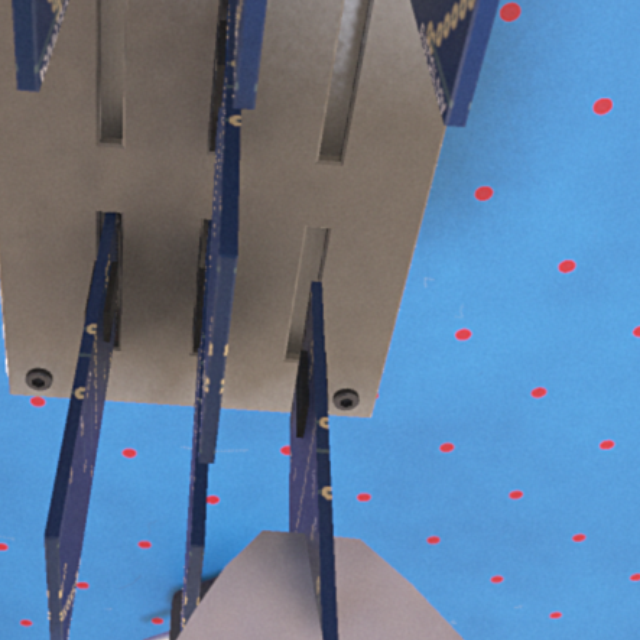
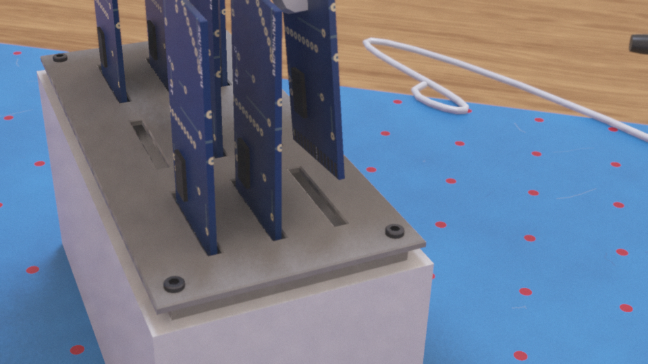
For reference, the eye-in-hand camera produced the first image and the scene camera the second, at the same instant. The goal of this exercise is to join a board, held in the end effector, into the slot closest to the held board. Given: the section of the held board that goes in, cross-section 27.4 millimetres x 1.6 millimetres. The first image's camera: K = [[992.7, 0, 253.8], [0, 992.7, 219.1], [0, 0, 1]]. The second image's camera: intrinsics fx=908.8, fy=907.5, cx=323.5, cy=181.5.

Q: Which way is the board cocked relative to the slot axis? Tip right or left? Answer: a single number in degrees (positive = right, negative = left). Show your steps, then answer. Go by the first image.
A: Tip at [305, 353]
30 mm back along its center line: [307, 503]
If it were straight, that would be at [314, 521]
The difference has a component of 5.2 px left
At about 7.78 px/mm, that's 5.2 / 7.78 = 0.7 mm
Its back end leans asin(0.7 / 30) = 1° that way, so its tip points right
Answer: 1

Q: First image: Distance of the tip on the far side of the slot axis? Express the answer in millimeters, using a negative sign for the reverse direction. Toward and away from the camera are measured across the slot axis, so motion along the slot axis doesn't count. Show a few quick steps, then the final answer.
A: The first image: tip at [305, 353], slot at [305, 299]
The second image: tip at [317, 158], slot at [316, 194]
Let g be the gap along the axis, d the offset away from the first image's camera, and s the offset to the right in the first image
s ≈ -0.6 mm
In the first image it looks 8.3 mm out along the axis: 0.68 g + 0.73 d = 8.3
In the second image it looks 8.7 mm out along the axis: 0.85 g - 0.44 d + 0.3 s = 8.7
Solving: g = 11.0 mm, d = 1.1 mm
Answer: 1.1

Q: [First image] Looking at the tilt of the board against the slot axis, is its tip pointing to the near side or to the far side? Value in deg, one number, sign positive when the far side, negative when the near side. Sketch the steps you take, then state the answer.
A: If it were straight, the board would be seen about 46° from end-on
It's seen about 39° from end-on
Its back end leans 46 - 39 = 7° to the near side, so its tip points to the far side
Answer: 7
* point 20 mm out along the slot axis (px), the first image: [311, 393]
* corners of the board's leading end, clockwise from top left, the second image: [293, 140], [298, 138], [344, 179], [338, 180]
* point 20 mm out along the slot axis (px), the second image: [318, 123]
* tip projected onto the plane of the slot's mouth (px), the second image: [316, 196]
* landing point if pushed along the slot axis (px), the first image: [302, 303]

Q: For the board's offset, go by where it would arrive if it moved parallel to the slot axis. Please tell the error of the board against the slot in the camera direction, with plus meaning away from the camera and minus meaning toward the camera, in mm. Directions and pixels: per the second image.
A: -1.2 mm

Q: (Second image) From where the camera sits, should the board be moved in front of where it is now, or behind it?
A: behind
